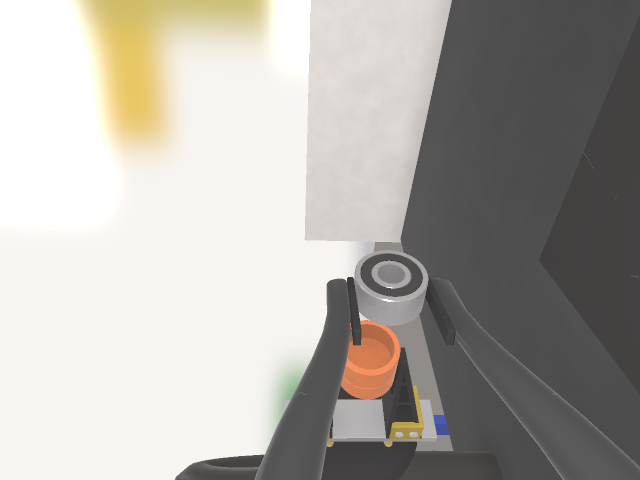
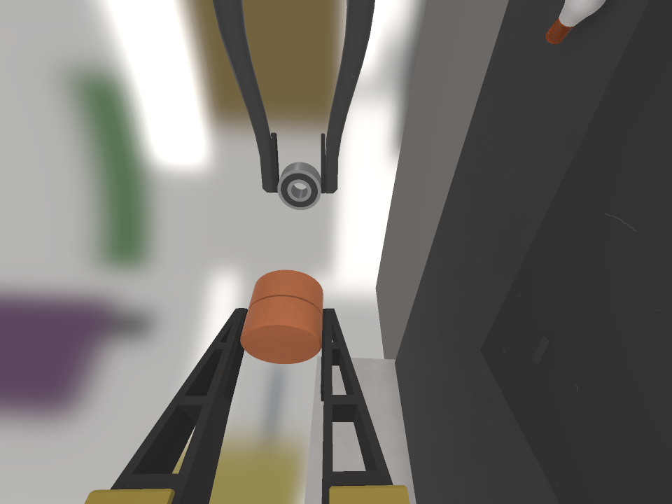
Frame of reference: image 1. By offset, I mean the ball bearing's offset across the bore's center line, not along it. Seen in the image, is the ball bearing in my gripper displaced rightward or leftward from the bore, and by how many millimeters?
Rightward, 4 mm
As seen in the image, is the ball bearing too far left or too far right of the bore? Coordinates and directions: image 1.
Too far right
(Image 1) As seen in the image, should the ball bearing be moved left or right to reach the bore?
Left
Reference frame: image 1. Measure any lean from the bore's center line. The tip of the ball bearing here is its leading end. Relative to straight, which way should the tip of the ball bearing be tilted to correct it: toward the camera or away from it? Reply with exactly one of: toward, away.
away
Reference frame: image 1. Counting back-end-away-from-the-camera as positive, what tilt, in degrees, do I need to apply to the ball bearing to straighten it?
-4 degrees
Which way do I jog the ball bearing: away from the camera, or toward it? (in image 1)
away
